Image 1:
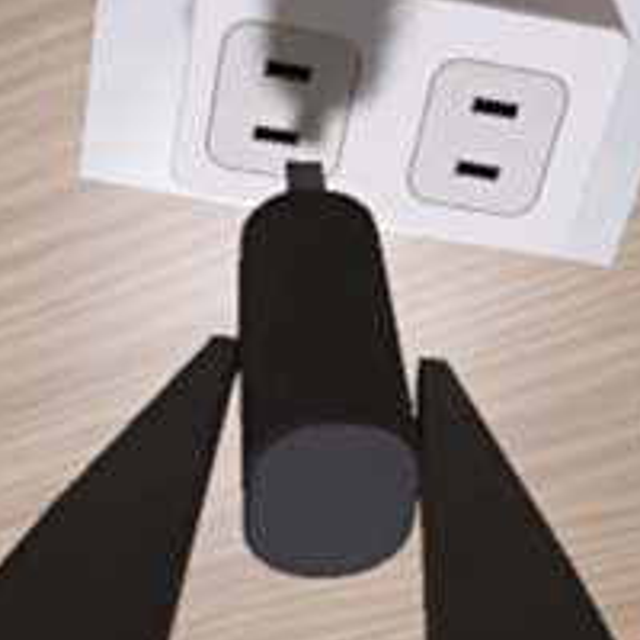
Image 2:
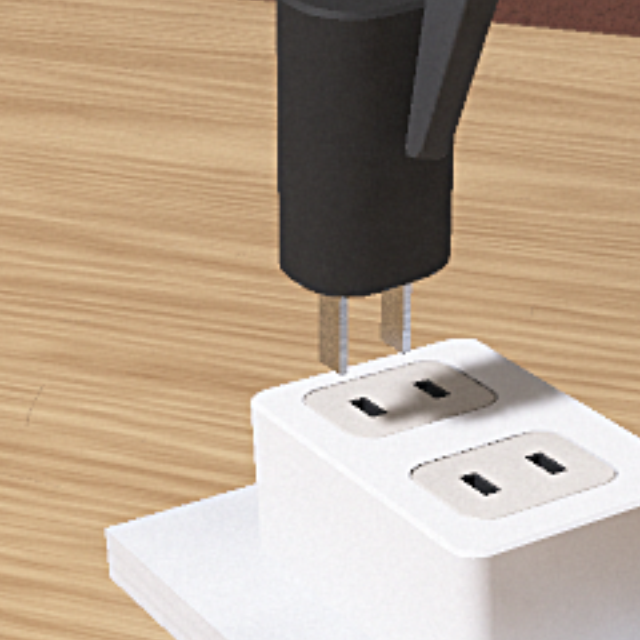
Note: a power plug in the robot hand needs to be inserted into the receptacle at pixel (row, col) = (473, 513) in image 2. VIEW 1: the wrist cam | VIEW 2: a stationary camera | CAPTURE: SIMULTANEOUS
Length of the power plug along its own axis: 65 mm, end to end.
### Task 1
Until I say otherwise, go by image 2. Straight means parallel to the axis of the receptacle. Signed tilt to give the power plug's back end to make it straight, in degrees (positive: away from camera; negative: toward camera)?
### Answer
+5°
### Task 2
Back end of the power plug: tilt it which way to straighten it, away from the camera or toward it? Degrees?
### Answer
Away from the camera, 5°
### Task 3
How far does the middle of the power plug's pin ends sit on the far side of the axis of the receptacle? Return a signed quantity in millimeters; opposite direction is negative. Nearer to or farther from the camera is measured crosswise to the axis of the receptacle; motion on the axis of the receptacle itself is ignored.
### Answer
21.1
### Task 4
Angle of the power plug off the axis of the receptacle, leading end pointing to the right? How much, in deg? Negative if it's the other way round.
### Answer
-3
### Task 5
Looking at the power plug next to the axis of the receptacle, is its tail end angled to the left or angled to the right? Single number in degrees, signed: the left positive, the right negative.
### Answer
-3
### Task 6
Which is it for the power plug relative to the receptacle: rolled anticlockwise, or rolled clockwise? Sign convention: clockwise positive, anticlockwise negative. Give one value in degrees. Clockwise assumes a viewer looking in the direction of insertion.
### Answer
-6
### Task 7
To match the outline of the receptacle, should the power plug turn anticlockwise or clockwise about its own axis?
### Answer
clockwise
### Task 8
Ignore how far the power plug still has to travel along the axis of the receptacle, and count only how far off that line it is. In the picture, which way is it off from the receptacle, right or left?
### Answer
left
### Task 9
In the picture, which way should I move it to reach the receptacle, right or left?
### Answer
right
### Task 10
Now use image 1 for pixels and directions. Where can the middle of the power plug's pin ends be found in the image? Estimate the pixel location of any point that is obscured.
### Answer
x=300, y=195
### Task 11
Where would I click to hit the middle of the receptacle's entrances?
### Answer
x=486, y=139
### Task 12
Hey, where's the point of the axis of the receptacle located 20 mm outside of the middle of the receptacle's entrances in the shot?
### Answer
x=496, y=205
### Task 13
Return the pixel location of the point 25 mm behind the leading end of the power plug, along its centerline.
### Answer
x=310, y=291
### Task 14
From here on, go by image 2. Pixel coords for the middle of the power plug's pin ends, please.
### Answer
x=364, y=357
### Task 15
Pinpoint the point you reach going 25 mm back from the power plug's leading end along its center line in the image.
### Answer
x=365, y=222
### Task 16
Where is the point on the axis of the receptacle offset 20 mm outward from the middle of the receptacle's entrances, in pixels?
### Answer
x=511, y=359
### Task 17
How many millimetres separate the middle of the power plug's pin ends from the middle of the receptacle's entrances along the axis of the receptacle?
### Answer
12.0 mm
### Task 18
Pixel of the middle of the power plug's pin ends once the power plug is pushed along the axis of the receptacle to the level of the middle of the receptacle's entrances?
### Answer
x=367, y=422
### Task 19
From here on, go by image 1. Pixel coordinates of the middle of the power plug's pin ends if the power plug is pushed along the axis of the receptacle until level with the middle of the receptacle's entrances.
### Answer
x=303, y=156
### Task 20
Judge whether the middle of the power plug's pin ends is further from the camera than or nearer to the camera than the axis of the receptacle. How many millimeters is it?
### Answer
further, 2.2 mm
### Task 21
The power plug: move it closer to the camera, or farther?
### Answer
Closer
